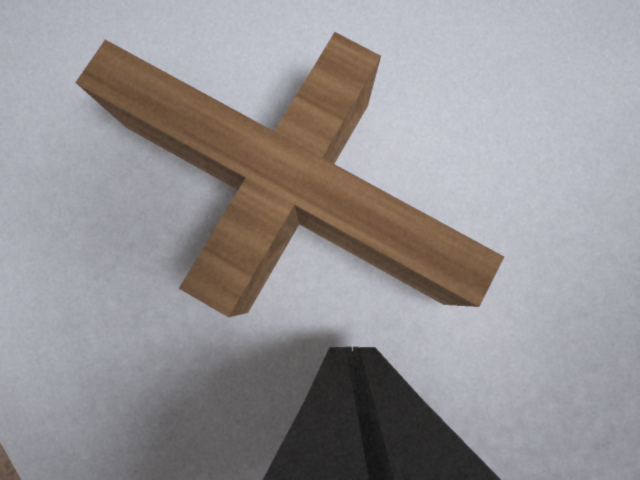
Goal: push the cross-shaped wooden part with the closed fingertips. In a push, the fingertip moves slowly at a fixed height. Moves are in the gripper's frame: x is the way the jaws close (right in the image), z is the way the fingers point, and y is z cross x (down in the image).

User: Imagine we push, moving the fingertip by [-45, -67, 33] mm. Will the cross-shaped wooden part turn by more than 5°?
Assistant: Yes.

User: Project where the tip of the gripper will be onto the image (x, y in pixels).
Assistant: [208, 131]

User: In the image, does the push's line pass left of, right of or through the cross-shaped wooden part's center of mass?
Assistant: Left of it

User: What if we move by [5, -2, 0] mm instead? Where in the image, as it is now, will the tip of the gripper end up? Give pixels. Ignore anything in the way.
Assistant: [366, 365]

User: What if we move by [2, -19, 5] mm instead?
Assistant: [357, 308]

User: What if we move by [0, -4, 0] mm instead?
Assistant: [351, 359]

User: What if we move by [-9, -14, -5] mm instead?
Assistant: [321, 341]

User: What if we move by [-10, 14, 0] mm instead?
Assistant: [318, 410]
